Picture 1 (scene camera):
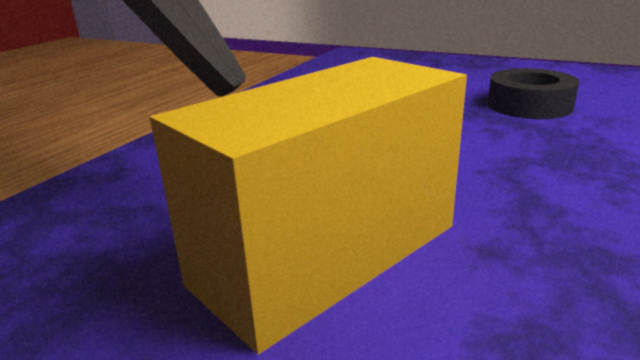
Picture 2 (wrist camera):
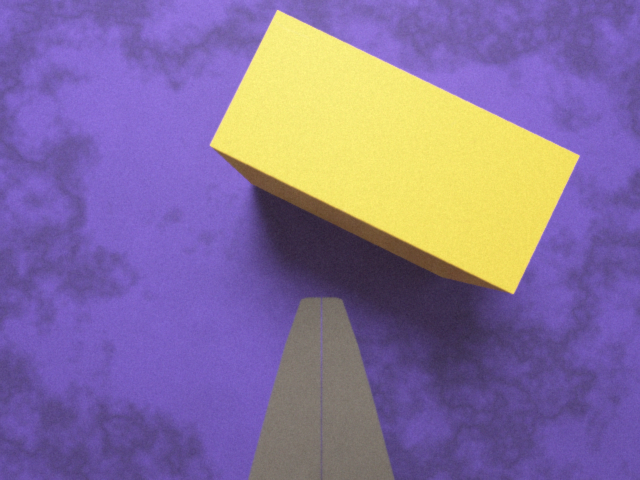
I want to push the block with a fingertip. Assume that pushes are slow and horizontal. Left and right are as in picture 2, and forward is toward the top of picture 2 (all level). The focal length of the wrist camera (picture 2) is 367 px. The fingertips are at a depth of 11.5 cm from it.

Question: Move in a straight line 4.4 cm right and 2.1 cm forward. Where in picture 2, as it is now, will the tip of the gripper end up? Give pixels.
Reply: [462, 238]

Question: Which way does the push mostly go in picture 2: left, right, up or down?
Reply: right

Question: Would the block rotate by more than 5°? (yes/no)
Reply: yes
